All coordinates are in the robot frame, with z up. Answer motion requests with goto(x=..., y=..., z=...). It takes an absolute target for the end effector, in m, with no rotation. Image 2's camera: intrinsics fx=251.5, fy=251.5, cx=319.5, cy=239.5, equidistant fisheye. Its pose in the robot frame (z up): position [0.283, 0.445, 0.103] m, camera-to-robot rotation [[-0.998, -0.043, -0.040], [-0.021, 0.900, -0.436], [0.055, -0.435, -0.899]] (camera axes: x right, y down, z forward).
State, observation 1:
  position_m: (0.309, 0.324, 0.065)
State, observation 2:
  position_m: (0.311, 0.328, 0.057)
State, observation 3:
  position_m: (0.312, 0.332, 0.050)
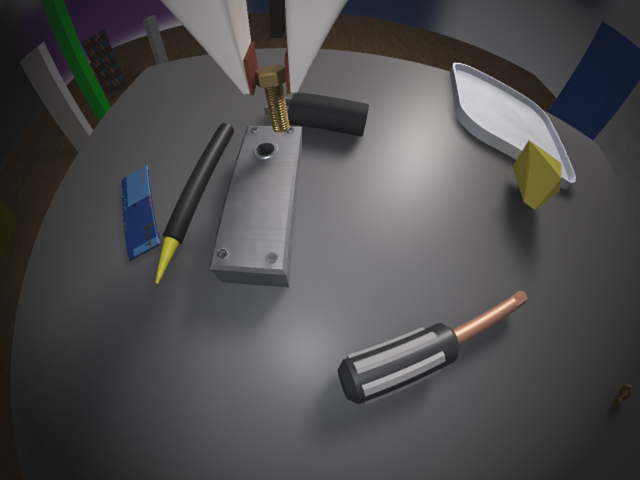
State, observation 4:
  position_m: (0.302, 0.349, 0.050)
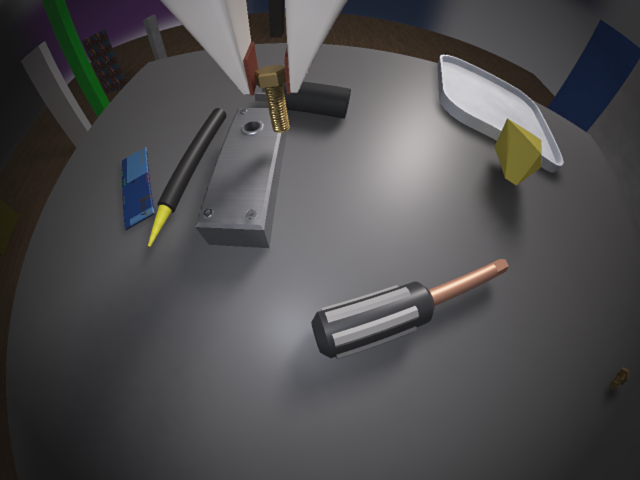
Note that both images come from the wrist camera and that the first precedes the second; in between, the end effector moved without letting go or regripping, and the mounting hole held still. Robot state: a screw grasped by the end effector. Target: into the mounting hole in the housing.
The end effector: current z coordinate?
0.050 m
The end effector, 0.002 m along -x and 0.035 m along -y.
goto(x=0.300, y=0.314, z=0.050)
